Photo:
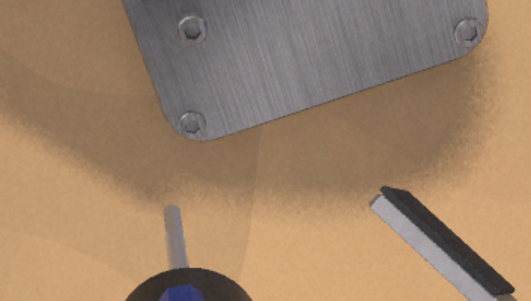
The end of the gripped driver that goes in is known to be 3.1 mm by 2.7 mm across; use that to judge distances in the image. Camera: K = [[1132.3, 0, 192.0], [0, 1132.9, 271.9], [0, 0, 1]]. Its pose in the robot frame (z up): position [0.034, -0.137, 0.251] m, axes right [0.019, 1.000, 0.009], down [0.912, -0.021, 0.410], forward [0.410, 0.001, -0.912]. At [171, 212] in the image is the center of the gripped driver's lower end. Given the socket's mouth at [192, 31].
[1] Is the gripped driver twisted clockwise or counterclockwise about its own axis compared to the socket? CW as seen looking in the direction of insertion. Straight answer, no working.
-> clockwise
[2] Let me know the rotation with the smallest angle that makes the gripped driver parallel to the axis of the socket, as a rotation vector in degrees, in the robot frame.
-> [3, -1, 0]
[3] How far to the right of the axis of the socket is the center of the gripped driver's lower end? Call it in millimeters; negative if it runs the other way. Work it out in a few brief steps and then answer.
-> Tip at [171, 212], socket at [192, 31]
Gap along the axis ≈ 74.9 mm
Pushed straight in, it lands at [173, 88]
Its miss has a component of 18.9 px left
Scale that way ≈ 4.63 px/mm
Offset = 18.9 / 4.63 = 4.1 mm
Answer: -4.1
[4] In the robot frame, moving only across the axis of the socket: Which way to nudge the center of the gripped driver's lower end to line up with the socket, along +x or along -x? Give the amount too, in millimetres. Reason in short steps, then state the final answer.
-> Move right ≈ 4.1 mm, along [0.02, 1.00, 0.00]
Move toward the bottom of the picture ≈ -12.3 mm, along [1.00, -0.02, 0.00]
x: 4.1 × 0.02 + -12.3 × 1.0 = -12.2 mm
Answer: 12.2 mm -x
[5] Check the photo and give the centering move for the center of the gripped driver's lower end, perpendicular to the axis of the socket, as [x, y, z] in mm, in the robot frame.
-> [-12.2, 4.3, 0.0]
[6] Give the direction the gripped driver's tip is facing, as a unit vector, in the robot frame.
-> [-0.01, -0.06, -1.00]
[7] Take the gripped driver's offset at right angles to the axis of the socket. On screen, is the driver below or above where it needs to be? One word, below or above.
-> below
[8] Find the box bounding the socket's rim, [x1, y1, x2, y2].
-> [184, 23, 201, 40]
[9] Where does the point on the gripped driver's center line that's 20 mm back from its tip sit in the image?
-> [178, 264]
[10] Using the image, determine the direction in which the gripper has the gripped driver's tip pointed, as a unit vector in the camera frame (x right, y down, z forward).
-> [-0.07, -0.42, 0.91]
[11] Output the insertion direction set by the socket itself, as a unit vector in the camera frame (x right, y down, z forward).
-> [-0.01, -0.41, 0.91]
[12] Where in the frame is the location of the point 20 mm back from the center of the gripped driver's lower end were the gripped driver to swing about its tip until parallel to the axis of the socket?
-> [170, 263]
